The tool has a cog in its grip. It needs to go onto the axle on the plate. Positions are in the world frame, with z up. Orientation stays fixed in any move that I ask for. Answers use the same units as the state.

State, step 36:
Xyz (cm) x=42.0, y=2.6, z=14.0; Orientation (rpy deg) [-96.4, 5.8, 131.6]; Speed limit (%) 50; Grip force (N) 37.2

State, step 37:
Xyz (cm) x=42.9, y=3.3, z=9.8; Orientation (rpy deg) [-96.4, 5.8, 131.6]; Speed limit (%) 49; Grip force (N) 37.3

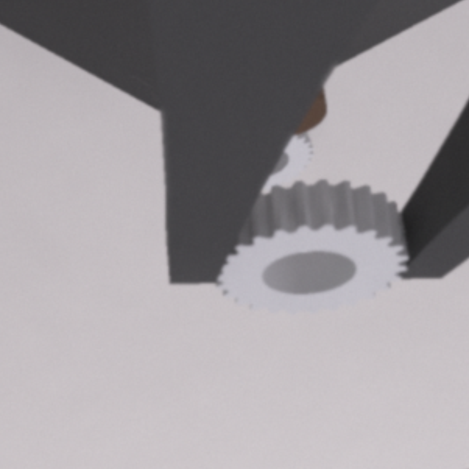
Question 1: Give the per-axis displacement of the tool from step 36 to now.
x=0.9, y=0.7, z=-4.2
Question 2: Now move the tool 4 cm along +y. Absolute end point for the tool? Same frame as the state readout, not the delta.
x=42.9, y=7.3, z=9.8
